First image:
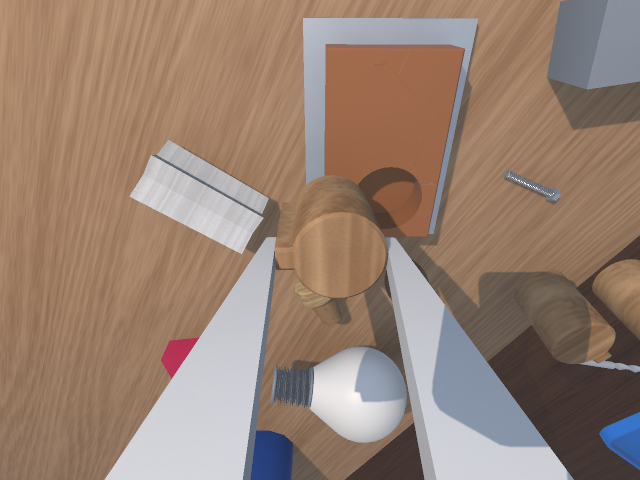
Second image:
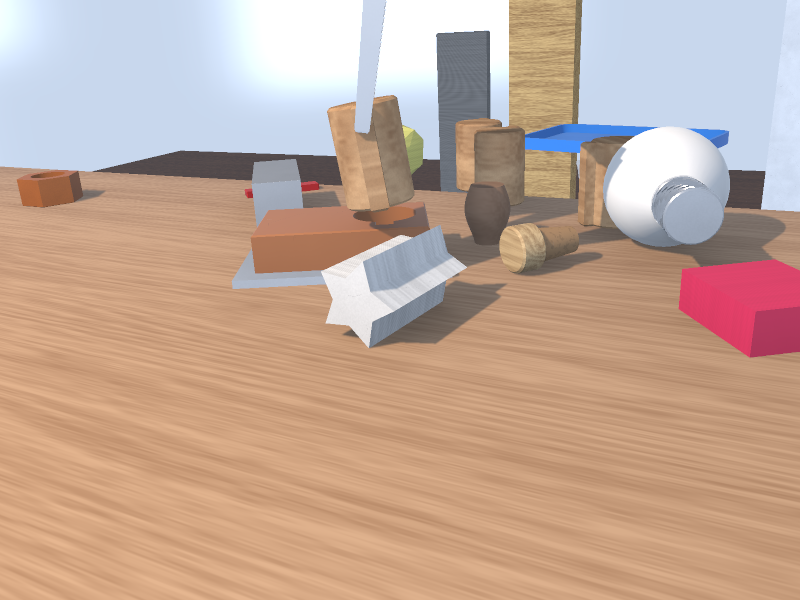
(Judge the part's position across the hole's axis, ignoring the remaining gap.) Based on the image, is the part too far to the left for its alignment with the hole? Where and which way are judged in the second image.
Yes
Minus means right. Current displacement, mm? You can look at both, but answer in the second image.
1.4 mm
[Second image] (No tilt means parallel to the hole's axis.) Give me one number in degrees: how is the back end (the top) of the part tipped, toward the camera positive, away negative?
-2°
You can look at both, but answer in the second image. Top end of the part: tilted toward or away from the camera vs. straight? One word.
away
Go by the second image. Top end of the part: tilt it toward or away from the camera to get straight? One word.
toward
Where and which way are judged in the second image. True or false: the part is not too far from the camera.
True
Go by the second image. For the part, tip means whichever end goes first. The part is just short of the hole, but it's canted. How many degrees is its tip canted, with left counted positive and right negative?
-8°
